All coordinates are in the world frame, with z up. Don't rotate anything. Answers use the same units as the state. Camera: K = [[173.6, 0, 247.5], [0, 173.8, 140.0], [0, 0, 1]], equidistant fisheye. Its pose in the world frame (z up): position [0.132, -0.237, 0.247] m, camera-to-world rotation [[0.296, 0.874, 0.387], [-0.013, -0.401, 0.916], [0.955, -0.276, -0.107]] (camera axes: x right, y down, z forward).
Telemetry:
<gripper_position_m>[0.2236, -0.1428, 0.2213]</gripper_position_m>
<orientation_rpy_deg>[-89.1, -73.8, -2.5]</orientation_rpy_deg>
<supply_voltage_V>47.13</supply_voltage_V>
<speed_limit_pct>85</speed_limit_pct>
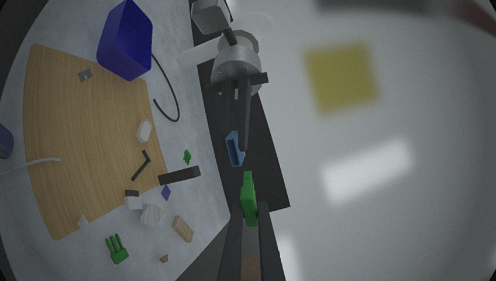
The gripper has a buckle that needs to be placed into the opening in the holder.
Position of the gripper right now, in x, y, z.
[0.2236, -0.1428, 0.2213]
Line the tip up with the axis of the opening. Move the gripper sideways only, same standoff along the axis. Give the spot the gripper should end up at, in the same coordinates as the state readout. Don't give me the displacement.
[0.2000, -0.1384, 0.2091]
